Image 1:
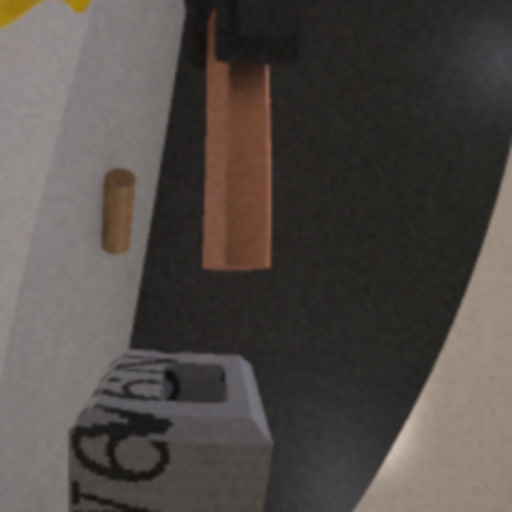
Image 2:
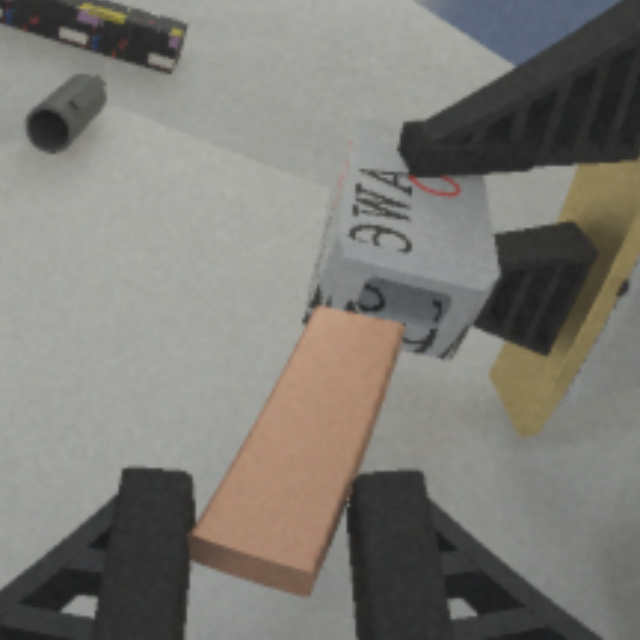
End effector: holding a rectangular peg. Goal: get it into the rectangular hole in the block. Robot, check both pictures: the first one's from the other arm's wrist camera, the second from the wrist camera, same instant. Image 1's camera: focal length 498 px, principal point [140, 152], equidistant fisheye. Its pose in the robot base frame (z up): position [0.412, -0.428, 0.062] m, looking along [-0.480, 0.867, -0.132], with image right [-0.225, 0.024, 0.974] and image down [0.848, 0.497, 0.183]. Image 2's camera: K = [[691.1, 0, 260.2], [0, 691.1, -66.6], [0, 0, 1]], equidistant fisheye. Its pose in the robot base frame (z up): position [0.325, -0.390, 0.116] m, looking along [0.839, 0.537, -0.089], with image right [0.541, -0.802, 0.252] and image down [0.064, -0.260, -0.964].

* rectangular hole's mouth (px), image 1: [193, 380]
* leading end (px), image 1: [233, 268]
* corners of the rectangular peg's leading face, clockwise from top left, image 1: [200, 268], [223, 265], [271, 267], [242, 270]
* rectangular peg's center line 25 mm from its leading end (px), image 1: [235, 70]
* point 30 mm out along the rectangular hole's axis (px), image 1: [207, 99]
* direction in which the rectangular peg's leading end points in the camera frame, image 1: [-0.06, 0.96, -0.26]
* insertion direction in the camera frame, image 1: [-0.05, 0.99, -0.10]
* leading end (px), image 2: [357, 331]
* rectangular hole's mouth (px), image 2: [403, 304]
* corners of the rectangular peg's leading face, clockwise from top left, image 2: [314, 304], [405, 323], [398, 355], [311, 337]
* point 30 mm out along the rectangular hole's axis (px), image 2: [392, 483]
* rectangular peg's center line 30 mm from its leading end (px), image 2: [267, 530]
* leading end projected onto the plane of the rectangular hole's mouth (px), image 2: [364, 271]
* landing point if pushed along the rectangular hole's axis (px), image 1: [227, 362]

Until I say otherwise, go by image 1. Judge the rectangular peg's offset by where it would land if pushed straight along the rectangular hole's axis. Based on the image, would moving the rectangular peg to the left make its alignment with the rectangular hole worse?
No

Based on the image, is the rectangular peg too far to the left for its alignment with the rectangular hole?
No

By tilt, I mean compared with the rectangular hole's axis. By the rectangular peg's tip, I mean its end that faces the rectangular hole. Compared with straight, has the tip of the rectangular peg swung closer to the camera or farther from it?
closer

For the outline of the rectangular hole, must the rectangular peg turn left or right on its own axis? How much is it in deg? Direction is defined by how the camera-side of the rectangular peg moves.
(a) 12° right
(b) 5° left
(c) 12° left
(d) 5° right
c

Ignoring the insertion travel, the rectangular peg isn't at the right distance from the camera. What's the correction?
Bring it closer to the camera.

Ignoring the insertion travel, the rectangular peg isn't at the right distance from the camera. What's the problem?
It's too far from the camera.

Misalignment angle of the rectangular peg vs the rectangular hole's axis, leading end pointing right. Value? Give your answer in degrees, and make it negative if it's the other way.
1

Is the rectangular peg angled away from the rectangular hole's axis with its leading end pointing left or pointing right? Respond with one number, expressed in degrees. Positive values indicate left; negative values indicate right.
-1

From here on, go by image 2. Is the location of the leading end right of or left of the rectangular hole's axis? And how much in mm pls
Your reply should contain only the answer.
left, 5.6 mm

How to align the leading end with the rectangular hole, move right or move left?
right

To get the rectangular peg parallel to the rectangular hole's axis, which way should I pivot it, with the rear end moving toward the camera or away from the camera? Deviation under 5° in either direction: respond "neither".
neither

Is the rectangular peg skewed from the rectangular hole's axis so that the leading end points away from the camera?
yes
